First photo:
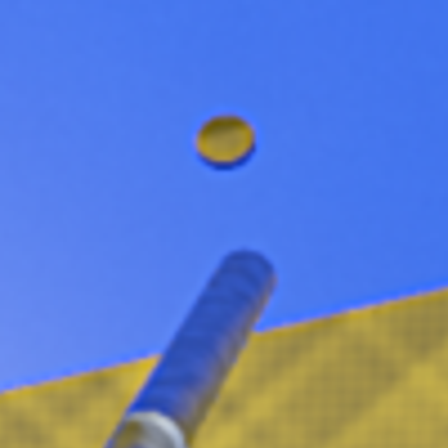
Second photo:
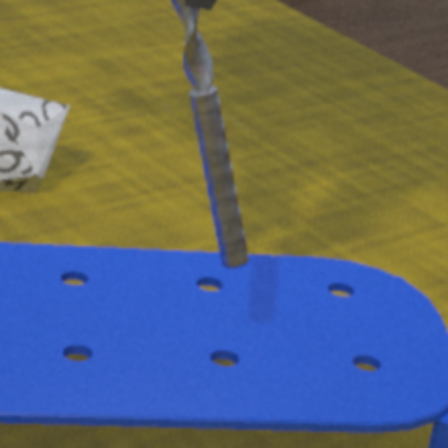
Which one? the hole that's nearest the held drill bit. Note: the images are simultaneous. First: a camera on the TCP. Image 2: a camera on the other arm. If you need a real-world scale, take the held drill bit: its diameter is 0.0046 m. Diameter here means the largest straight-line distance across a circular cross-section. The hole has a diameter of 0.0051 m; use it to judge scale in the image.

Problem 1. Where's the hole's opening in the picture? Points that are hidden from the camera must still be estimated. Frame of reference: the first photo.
(225, 142)

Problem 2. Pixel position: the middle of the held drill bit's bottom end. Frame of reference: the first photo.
(247, 276)

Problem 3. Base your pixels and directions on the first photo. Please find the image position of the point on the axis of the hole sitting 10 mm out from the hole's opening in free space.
(237, 189)

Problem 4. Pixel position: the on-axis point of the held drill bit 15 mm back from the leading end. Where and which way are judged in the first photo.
(202, 353)

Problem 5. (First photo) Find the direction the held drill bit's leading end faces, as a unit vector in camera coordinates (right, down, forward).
[0.31, -0.29, 0.91]

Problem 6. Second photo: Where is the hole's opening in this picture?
(224, 358)

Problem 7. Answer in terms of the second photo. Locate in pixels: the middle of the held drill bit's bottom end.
(236, 264)

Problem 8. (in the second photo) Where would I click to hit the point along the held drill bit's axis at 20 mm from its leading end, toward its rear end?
(214, 150)

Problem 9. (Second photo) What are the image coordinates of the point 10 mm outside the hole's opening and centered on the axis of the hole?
(231, 307)

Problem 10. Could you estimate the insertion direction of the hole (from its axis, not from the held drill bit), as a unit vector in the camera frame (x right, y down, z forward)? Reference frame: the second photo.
[-0.13, 0.91, 0.40]

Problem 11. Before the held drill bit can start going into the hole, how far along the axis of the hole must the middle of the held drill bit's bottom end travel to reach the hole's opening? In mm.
19.9 mm

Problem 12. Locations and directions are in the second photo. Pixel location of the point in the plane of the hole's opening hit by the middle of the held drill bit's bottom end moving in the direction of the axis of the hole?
(222, 366)

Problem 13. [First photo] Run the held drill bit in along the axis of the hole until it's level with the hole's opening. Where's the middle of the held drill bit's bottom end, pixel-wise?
(223, 173)

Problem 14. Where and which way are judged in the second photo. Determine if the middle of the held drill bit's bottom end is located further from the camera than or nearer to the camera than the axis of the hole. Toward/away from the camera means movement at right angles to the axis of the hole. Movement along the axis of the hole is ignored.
Nearer

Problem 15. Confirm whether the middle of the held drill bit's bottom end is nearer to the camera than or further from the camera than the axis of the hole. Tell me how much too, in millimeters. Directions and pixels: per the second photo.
2.8 mm nearer

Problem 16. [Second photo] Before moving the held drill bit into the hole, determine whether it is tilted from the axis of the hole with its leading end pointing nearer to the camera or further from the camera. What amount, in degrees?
5° nearer

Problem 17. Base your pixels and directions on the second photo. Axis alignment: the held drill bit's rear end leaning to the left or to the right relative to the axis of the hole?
Left

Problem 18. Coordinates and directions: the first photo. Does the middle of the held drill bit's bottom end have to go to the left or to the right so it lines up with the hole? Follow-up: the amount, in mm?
0.7 mm right

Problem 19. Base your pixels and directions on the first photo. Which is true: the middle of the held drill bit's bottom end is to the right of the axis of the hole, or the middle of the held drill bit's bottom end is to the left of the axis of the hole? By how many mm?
0.7 mm left
